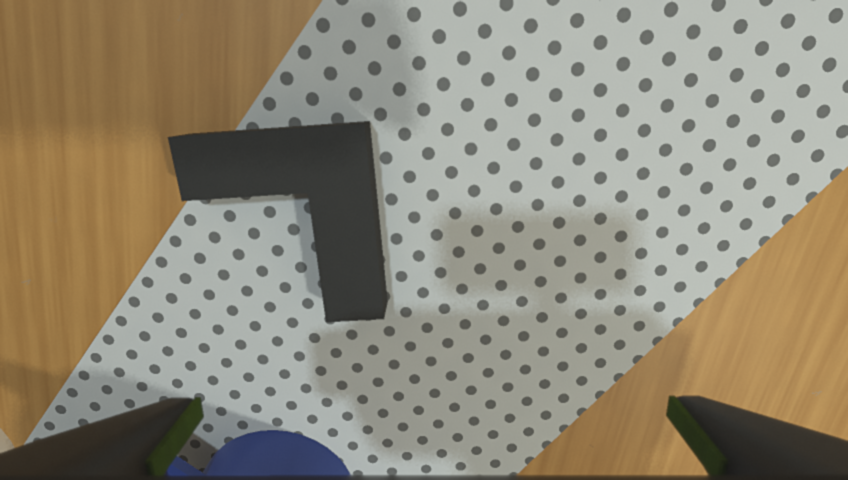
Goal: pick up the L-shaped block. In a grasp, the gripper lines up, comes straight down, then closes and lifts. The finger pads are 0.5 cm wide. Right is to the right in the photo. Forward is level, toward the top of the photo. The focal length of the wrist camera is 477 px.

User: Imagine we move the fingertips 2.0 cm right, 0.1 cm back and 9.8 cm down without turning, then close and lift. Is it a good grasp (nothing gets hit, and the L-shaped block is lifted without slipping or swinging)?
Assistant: No.

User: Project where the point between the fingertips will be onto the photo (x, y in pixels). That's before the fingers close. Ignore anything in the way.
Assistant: (479, 260)

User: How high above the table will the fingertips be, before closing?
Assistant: 1.0 cm

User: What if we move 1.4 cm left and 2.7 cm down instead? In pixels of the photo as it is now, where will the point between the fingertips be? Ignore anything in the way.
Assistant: (382, 344)

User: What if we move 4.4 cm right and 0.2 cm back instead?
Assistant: (636, 415)

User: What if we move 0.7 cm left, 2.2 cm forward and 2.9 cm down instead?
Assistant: (407, 265)
